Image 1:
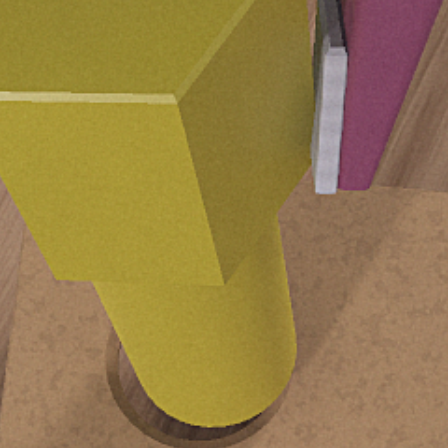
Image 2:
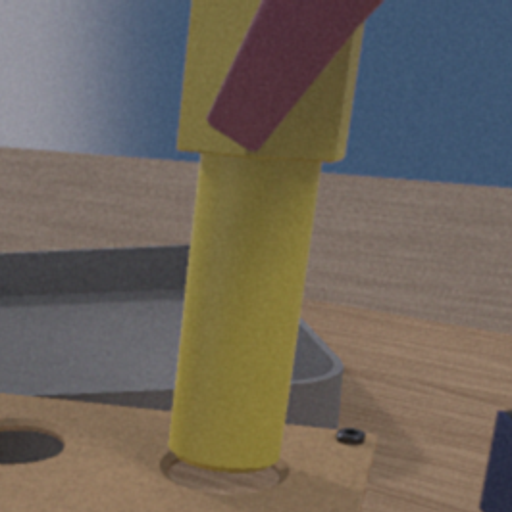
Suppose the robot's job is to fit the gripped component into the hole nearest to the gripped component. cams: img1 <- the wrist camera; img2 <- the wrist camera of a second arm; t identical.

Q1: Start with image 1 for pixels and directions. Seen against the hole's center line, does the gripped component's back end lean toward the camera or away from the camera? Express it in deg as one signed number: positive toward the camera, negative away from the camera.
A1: -3
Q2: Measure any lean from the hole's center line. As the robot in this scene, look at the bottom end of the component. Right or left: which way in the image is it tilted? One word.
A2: right
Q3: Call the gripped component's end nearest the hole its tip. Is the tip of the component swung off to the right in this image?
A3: Yes.
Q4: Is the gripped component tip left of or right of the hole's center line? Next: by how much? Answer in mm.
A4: right, 2.4 mm
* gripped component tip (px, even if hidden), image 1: (216, 352)
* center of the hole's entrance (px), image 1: (199, 358)
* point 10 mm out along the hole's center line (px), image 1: (200, 338)
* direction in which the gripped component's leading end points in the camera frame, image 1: [0.12, 0.34, 0.93]
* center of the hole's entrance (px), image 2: (223, 466)
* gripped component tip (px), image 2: (222, 458)
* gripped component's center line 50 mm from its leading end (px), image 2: (253, 218)
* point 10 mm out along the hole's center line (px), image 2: (225, 423)
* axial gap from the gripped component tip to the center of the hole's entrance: 3.0 mm
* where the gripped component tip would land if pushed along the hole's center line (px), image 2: (222, 471)
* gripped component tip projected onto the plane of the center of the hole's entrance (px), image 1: (215, 358)
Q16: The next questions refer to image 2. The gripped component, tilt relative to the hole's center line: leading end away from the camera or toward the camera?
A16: toward
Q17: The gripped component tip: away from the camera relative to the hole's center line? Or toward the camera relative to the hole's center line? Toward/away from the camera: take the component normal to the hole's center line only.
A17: toward
